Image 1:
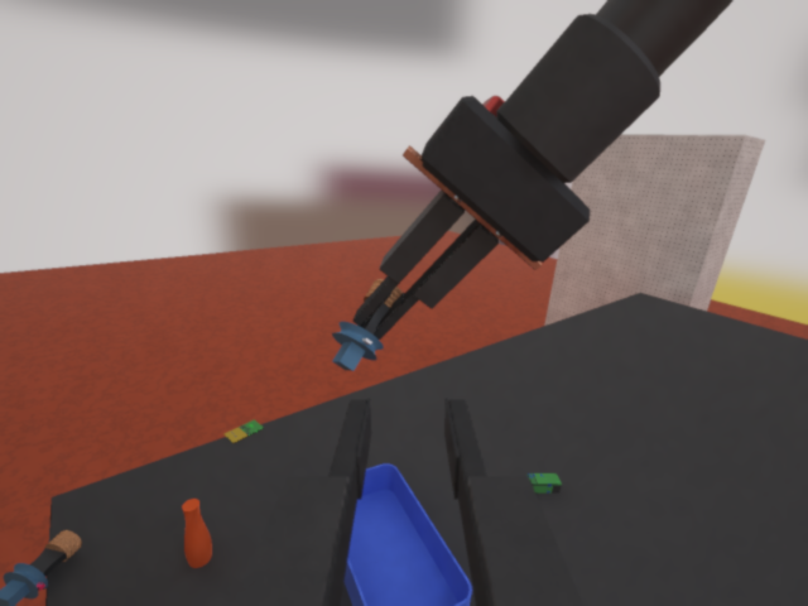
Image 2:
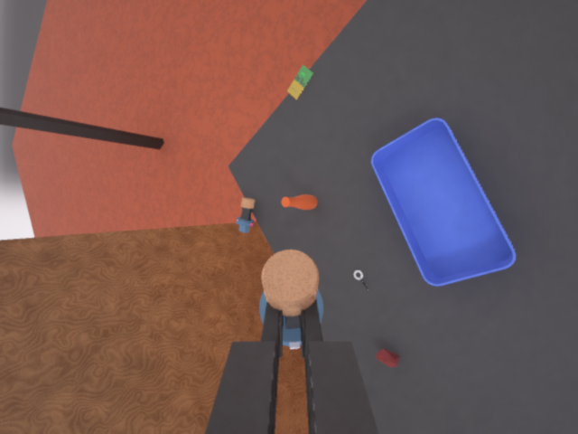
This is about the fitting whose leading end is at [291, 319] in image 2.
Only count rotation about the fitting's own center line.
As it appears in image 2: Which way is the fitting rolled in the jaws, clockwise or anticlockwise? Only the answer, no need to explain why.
anticlockwise
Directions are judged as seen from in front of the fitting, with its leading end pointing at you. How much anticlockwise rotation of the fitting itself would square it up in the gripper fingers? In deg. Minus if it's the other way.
5.1
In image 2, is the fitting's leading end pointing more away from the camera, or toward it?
away
